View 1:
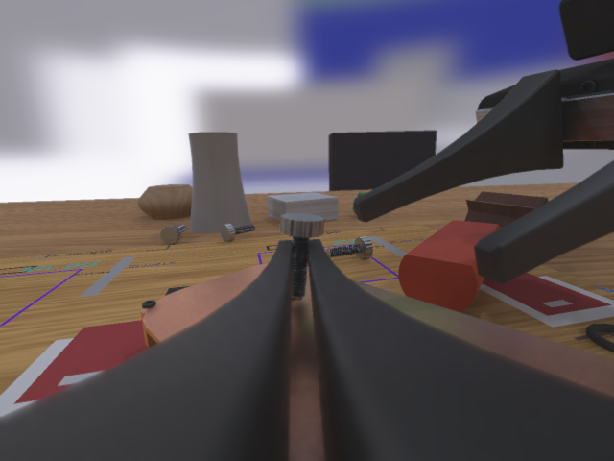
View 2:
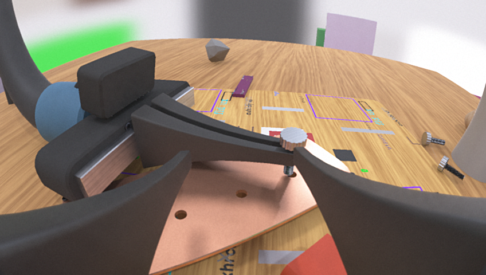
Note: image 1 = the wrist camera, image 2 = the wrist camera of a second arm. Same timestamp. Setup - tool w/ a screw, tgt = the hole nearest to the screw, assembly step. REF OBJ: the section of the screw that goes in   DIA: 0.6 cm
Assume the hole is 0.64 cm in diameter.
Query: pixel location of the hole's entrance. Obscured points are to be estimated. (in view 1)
[293, 297]
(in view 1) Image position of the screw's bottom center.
[296, 294]
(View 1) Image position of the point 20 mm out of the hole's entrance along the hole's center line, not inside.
[291, 242]
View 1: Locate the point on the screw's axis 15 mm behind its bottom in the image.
[300, 252]
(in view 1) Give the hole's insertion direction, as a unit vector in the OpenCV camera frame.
[0.03, 0.98, 0.21]
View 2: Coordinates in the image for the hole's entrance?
[291, 174]
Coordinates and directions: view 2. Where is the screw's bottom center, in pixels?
[288, 172]
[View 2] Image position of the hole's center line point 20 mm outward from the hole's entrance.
[296, 146]
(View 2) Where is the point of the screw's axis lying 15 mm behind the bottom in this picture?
[291, 152]
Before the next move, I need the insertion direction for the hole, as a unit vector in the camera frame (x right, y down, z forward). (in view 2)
[-0.02, 0.86, 0.51]
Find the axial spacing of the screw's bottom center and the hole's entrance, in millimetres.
2.1
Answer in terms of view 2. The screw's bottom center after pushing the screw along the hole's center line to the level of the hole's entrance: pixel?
[287, 174]
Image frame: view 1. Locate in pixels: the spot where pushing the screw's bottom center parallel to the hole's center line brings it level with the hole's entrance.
[297, 300]
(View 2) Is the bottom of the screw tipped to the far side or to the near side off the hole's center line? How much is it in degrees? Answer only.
6° to the far side
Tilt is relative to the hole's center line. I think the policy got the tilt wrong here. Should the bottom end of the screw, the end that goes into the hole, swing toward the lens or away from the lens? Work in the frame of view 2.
toward
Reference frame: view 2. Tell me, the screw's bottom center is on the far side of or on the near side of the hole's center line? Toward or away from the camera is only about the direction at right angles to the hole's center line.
near side
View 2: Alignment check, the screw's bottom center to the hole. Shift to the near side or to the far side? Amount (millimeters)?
1.2 mm to the far side
